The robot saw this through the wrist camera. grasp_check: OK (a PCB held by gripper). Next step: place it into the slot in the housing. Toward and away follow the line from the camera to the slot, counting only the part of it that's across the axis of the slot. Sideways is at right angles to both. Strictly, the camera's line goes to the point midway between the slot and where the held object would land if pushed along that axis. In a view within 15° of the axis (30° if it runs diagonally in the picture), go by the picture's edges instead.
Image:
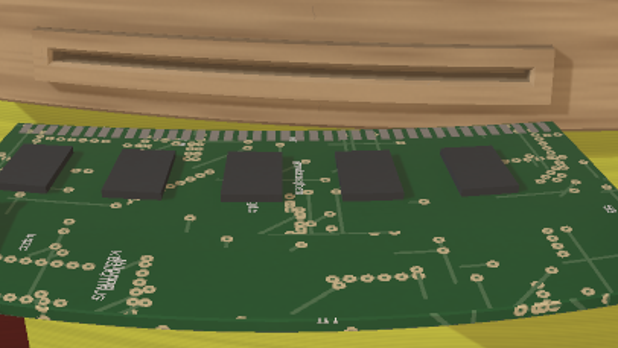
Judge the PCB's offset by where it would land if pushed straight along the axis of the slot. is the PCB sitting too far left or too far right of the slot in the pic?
too far right
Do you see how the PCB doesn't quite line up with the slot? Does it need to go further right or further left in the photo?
It needs to go further left.
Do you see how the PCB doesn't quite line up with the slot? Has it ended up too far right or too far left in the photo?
It's ended up too far right.
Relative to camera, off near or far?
Far
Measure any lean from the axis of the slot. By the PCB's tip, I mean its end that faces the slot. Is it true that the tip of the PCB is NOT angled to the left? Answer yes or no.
no
